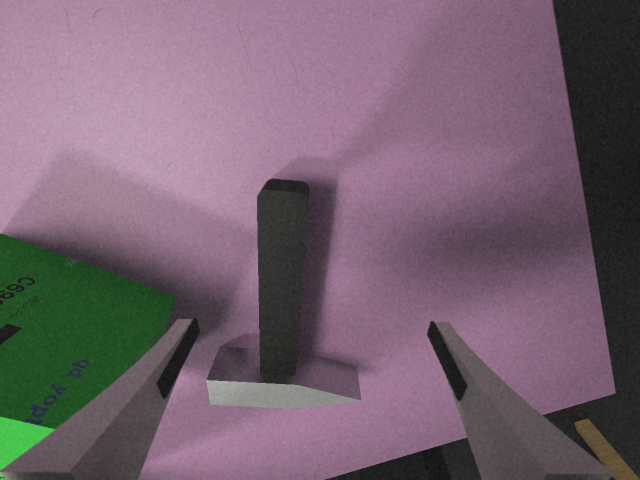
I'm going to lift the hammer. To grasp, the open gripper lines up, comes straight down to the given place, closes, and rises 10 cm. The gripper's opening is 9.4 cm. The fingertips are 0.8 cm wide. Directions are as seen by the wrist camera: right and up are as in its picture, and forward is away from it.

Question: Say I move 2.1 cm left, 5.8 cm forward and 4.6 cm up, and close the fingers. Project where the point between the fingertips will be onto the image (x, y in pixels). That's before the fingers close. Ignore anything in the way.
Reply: (282, 223)

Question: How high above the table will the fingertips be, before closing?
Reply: 0.7 cm

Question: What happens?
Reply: It swings in the fingers, since they grip too far from its center of mass.
